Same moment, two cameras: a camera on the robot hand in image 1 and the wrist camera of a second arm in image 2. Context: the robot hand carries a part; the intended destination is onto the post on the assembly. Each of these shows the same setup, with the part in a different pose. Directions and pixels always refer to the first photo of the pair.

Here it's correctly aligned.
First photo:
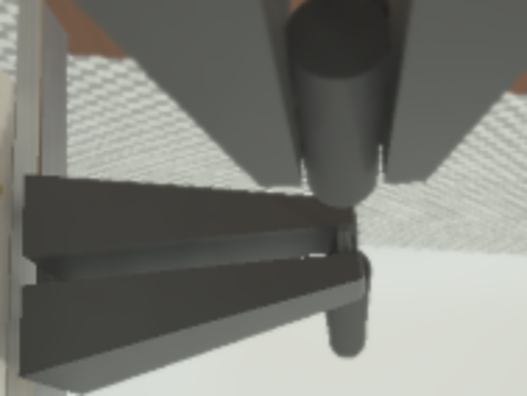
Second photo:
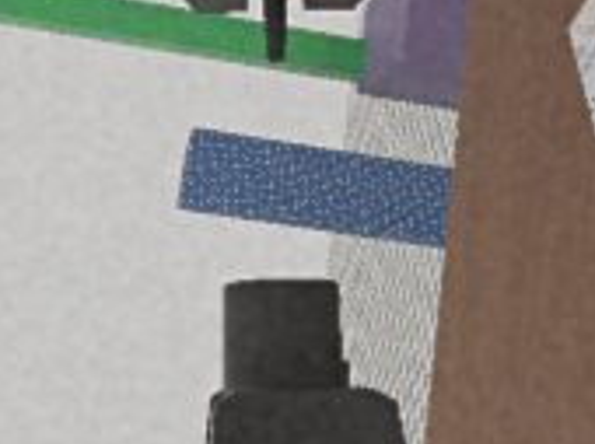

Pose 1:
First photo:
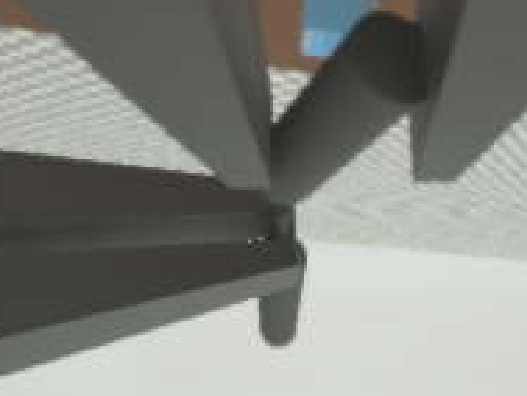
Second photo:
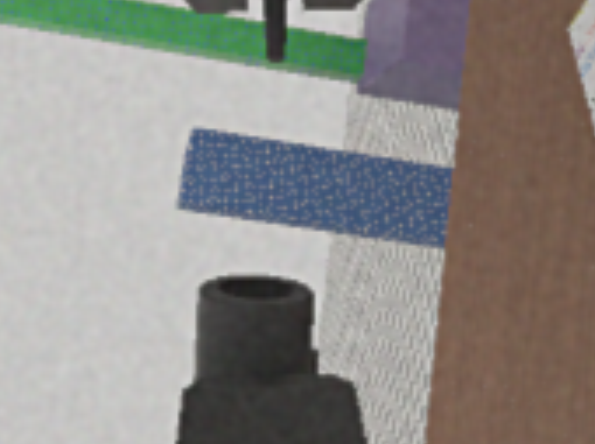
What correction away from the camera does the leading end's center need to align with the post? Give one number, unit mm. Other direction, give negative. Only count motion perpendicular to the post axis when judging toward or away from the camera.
2.3
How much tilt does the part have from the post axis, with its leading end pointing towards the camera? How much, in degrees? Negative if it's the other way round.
-2
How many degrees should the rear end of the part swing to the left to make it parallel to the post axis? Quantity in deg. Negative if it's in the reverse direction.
20
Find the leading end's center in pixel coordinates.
[282, 171]
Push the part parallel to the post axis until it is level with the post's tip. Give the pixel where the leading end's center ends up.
[281, 224]
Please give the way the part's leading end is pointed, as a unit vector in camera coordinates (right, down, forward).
[-0.44, 0.25, 0.86]

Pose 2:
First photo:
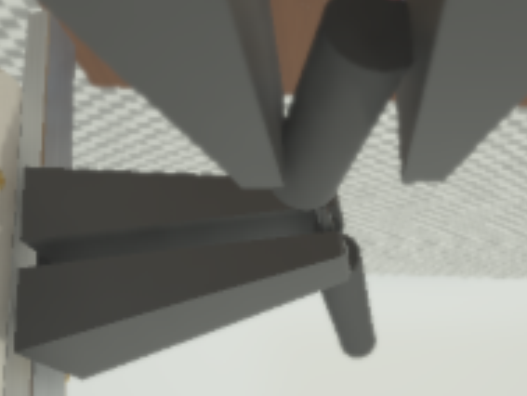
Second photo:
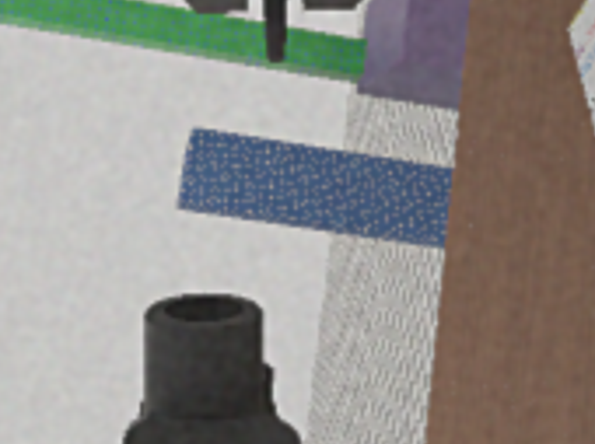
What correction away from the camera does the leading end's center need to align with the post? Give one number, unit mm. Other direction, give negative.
7.0
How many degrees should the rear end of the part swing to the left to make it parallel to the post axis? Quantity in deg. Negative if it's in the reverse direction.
20
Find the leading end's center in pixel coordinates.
[302, 177]
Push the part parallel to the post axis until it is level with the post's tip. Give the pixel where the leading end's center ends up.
[321, 240]
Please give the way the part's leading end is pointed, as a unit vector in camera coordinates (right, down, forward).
[-0.28, 0.36, 0.89]

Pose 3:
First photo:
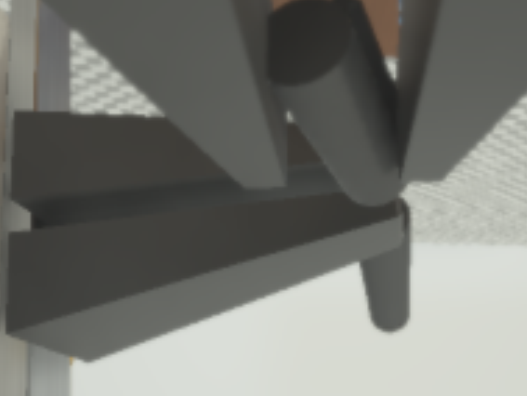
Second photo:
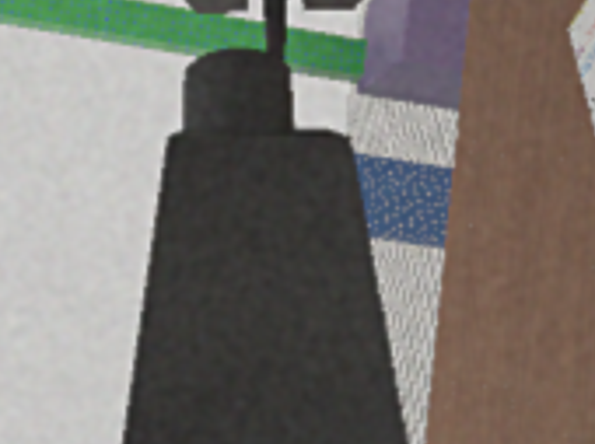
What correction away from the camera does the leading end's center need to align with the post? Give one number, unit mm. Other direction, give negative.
3.9
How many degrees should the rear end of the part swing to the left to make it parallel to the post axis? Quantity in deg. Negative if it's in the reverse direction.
-11
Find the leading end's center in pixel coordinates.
[376, 173]
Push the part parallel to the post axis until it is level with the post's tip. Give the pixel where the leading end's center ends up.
[376, 177]
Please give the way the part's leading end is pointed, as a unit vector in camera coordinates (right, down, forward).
[0.28, 0.30, 0.91]

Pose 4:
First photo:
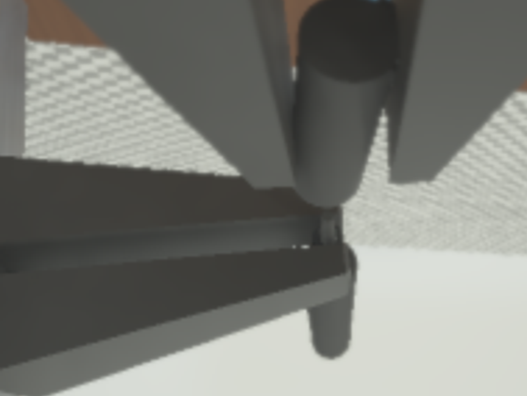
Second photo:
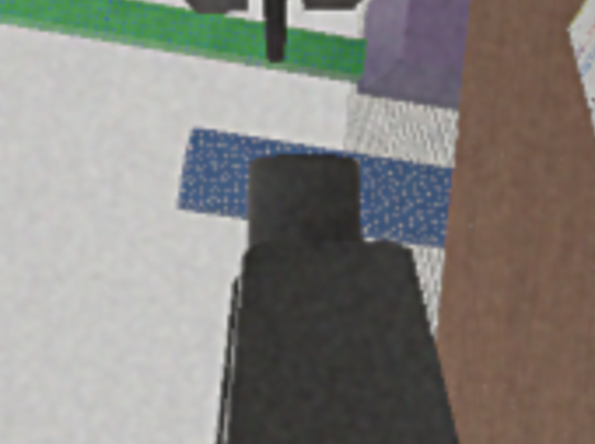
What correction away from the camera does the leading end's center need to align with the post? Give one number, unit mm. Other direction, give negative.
-2.5
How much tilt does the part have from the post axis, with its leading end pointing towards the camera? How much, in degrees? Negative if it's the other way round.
-1
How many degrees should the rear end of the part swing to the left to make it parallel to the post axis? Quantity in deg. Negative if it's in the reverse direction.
5
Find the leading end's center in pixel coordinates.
[326, 174]
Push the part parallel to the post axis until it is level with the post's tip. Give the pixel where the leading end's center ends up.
[326, 202]
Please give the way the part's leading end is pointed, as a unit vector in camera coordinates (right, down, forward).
[-0.10, 0.31, 0.95]
